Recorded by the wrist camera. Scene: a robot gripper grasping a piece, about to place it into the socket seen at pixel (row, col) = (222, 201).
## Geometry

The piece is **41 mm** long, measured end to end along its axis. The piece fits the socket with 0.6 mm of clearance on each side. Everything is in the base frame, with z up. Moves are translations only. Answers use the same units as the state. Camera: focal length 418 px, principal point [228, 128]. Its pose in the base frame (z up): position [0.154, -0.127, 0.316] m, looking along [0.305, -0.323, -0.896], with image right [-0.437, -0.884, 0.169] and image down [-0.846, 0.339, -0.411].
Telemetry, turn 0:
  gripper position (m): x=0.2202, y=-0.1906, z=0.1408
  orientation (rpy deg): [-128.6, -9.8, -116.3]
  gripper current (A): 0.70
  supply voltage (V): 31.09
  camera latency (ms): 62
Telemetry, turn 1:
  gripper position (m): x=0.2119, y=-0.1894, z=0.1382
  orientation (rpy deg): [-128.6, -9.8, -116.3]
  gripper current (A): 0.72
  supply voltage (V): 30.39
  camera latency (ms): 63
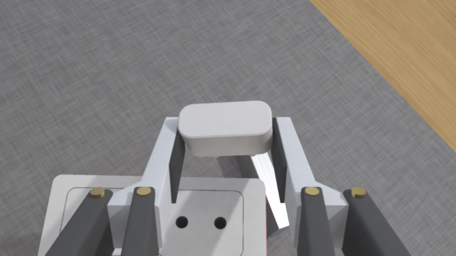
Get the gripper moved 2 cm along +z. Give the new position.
x=0.2119, y=-0.1894, z=0.1582

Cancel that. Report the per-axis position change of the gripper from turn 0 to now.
x=-0.0083, y=0.0012, z=-0.0026

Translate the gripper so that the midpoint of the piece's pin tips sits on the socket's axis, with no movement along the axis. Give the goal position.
x=0.1891, y=-0.1602, z=0.1356
